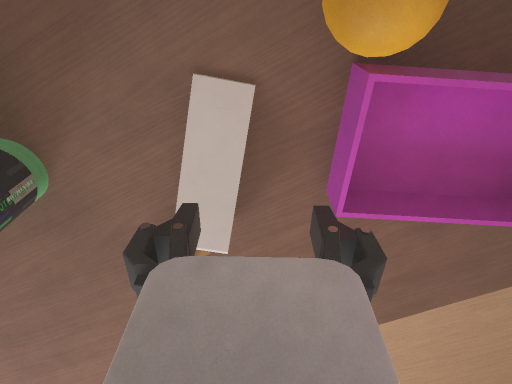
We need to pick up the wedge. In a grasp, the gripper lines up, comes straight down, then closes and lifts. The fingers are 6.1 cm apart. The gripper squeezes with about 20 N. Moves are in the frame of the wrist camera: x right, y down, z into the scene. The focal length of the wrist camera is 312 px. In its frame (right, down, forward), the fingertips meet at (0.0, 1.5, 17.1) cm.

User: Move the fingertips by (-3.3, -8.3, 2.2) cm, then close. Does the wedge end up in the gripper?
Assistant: No

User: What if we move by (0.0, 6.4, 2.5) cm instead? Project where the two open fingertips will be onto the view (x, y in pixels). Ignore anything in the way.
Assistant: (206, 317) and (304, 318)

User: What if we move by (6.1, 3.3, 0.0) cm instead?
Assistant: (311, 277) and (423, 279)

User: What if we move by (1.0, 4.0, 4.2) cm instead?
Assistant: (225, 270) and (315, 272)

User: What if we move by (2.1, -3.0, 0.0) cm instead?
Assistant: (238, 163) and (350, 165)

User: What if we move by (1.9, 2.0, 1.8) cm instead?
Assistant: (236, 248) and (337, 250)

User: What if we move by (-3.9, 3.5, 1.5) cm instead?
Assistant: (138, 274) and (240, 276)

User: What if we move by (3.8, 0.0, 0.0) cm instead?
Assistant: (269, 217) and (381, 219)
